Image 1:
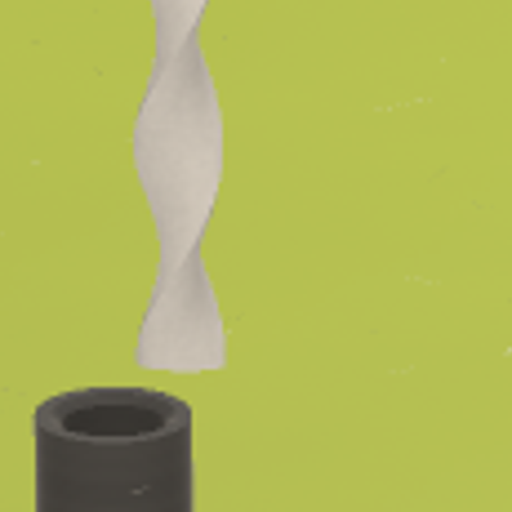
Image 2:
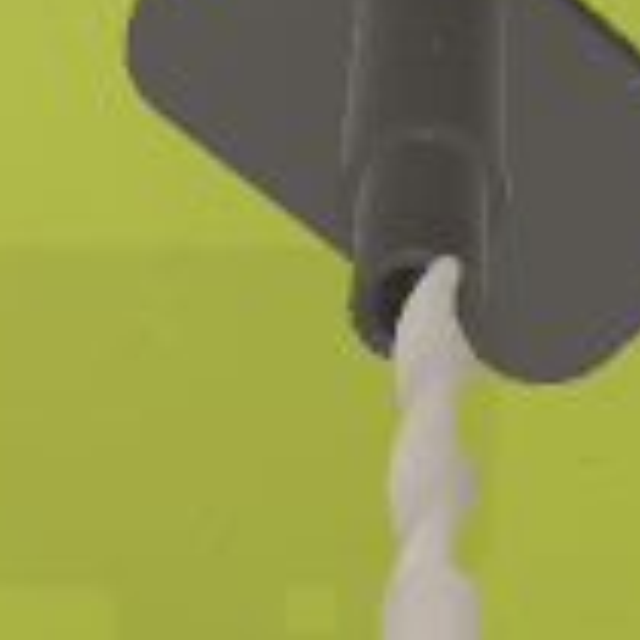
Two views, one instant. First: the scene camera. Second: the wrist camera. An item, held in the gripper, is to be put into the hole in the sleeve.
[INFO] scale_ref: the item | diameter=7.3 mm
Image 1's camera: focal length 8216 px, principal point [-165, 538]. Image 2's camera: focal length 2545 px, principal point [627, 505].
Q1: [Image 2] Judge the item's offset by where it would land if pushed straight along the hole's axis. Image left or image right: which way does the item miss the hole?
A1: Image right

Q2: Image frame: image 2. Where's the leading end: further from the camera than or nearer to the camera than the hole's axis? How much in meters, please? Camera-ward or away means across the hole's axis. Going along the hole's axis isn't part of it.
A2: nearer, 0.0053 m

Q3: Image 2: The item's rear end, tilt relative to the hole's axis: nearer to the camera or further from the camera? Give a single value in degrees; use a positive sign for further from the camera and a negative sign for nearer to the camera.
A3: 0
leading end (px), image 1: [180, 363]
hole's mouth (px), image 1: [113, 414]
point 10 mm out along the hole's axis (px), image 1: [112, 299]
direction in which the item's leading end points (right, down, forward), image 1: [0.03, 0.92, 0.38]
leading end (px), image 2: [436, 287]
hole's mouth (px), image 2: [417, 309]
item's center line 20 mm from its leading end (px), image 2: [434, 413]
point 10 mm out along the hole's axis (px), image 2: [415, 368]
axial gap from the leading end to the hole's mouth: 0.0045 m
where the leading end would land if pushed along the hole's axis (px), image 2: [437, 261]
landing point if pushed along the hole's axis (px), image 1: [181, 415]
